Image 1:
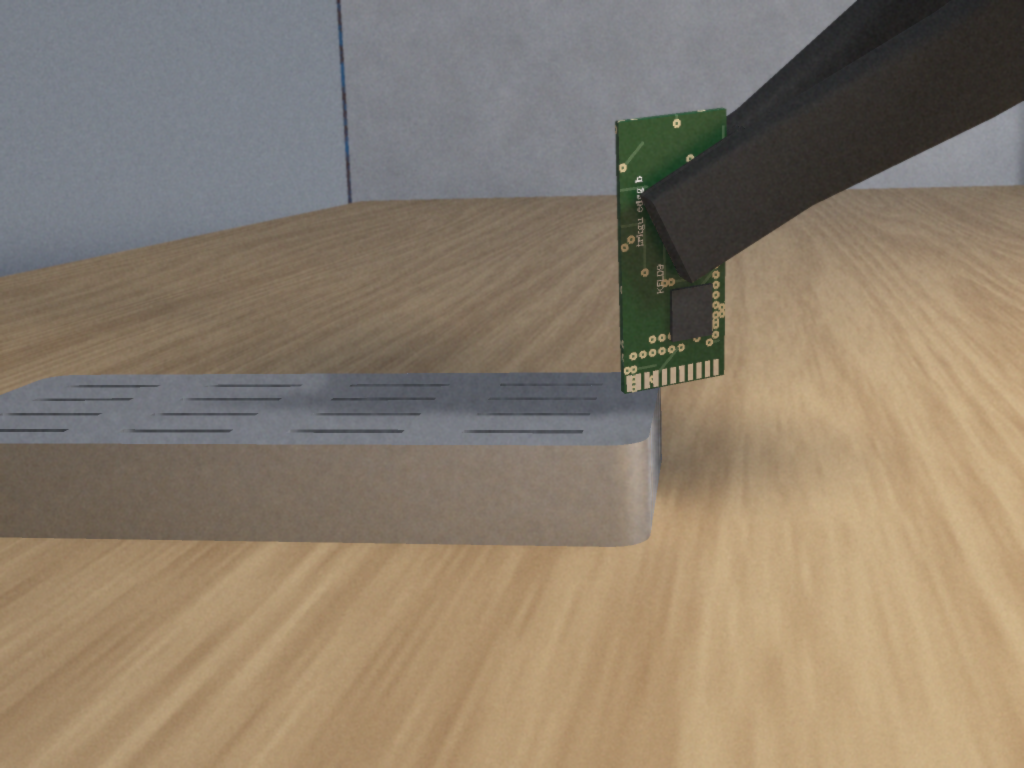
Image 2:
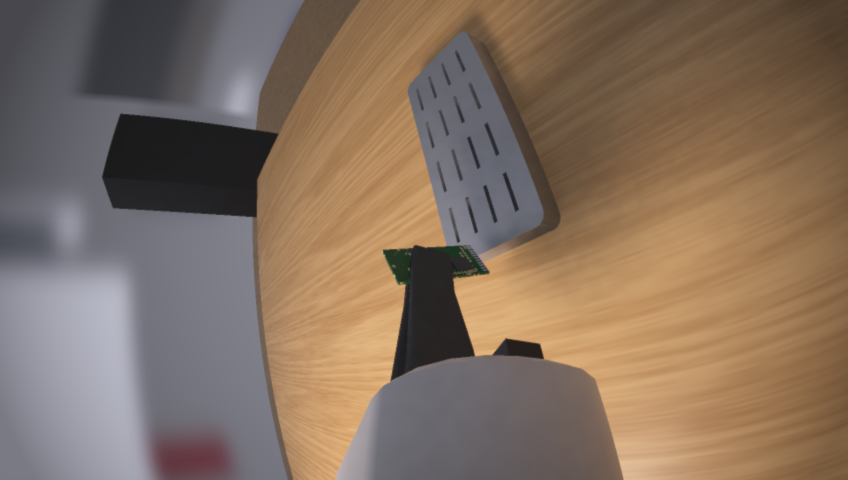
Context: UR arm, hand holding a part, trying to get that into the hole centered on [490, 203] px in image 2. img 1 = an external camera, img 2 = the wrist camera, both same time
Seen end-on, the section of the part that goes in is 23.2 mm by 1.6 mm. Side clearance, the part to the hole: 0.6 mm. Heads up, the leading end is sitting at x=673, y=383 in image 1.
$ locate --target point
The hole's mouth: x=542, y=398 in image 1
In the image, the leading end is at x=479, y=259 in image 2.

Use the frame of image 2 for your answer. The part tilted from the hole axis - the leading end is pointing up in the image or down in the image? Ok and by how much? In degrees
5° up
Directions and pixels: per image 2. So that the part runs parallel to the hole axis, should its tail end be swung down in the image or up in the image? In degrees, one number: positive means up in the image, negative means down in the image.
5
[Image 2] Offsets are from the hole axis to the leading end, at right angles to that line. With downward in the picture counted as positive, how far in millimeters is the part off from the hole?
+32.8 mm
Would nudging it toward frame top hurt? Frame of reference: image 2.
No
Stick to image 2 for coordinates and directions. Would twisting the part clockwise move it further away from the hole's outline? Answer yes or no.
No
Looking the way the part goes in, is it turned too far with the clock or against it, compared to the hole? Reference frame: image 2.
Against it
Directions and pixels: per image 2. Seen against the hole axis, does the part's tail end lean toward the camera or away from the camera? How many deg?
9° away
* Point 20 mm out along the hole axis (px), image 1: x=539, y=310
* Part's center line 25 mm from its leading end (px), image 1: x=672, y=268
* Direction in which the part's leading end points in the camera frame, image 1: [0.05, 0.93, 0.37]
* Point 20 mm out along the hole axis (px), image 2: x=467, y=199
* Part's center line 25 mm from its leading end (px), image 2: x=443, y=262
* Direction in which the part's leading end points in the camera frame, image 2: [0.86, -0.04, 0.50]
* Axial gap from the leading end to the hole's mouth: 0.62 cm
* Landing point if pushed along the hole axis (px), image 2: x=486, y=259
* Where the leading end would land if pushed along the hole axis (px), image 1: x=673, y=412
